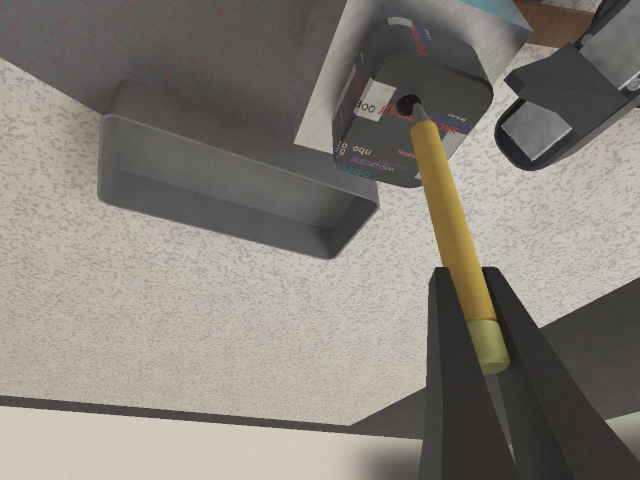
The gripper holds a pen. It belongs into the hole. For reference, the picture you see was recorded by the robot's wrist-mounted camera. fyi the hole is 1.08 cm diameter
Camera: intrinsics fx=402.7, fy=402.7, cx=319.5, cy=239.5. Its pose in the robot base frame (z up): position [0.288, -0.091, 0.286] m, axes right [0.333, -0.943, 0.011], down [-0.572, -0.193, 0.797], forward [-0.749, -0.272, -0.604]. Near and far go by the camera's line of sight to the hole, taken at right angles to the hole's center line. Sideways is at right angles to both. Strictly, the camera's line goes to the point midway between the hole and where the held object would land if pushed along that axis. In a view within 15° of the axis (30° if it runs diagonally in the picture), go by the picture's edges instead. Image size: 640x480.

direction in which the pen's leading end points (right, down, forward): [-0.02, -0.79, 0.61]
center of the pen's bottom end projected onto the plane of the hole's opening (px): (414, 97)
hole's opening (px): (408, 105)
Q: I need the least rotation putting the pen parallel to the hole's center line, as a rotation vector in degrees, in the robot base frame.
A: [0, -1, 0]
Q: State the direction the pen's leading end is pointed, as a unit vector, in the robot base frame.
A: [-0.01, 0.00, -1.00]
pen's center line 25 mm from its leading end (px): (424, 135)
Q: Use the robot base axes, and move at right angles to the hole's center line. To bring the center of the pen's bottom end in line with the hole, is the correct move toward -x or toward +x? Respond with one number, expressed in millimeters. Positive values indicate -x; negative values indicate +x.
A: 4.1
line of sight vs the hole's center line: 36°
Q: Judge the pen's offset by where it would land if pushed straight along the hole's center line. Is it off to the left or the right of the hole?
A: right
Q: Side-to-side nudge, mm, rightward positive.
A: -3.1 mm
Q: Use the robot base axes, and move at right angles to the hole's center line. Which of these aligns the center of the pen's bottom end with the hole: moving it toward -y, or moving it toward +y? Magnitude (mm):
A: +y, 0.5 mm
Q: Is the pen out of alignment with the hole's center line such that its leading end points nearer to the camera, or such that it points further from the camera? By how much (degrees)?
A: 0°
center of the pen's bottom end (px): (414, 98)
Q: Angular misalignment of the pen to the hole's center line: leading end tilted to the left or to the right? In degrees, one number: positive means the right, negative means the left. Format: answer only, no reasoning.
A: -1
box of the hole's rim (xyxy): [395, 94, 420, 116]
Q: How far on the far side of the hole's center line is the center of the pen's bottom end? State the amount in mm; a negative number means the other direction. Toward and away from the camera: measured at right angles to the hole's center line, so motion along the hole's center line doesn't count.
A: -2.7
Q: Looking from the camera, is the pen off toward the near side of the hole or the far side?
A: Near side
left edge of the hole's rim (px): (396, 109)
